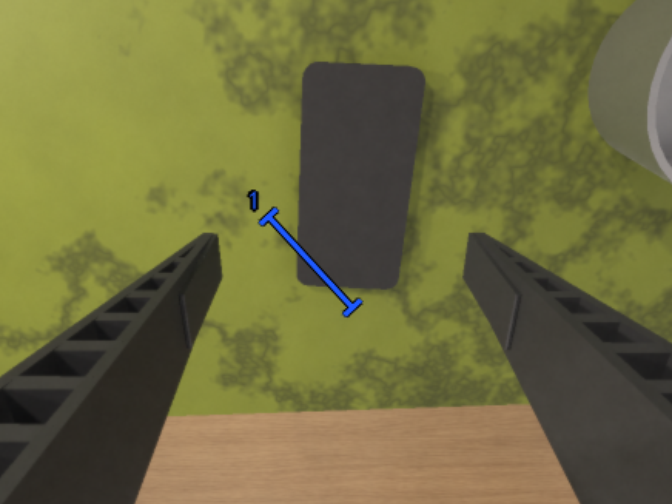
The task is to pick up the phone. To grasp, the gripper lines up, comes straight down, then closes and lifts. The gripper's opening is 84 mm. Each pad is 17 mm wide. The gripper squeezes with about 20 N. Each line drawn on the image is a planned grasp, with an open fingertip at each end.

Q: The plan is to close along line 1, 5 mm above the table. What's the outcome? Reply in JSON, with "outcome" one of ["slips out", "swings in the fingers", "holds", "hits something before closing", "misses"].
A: {"outcome": "slips out"}
